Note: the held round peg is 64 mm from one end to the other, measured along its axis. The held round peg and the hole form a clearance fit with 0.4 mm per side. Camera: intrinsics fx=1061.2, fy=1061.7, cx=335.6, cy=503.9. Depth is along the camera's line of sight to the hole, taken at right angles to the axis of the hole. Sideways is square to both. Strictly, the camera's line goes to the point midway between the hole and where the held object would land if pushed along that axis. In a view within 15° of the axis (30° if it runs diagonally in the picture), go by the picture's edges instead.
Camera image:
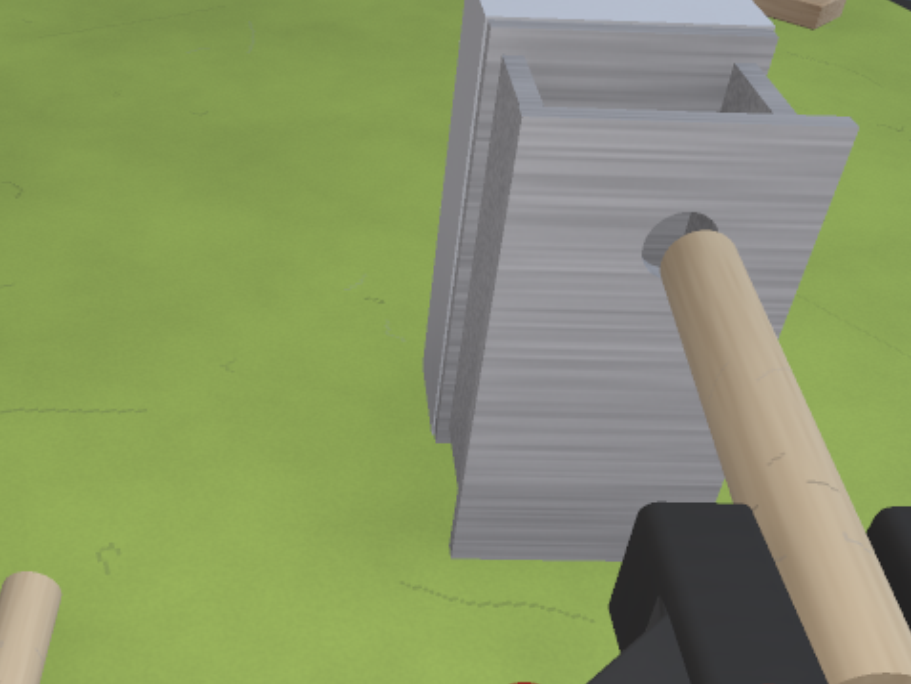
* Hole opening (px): [680, 246]
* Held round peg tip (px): [698, 265]
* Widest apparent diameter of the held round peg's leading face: 81 px
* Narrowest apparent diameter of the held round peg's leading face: 65 px
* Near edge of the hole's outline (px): [665, 218]
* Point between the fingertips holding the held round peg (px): [788, 560]
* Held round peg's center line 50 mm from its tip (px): [815, 568]
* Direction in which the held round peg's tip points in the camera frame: [0.08, -0.64, 0.77]
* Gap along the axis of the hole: 11.2 mm
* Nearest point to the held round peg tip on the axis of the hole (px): [705, 295]
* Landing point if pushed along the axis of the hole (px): [674, 217]
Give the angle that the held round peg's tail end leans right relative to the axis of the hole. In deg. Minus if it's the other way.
-3
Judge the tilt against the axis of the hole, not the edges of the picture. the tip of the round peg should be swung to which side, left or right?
left
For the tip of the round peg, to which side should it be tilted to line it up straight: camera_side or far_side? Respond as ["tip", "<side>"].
["tip", "camera_side"]
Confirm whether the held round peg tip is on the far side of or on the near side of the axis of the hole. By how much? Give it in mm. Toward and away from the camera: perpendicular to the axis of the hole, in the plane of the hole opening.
Near side, 4.2 mm
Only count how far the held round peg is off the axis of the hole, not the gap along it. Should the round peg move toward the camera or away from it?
away
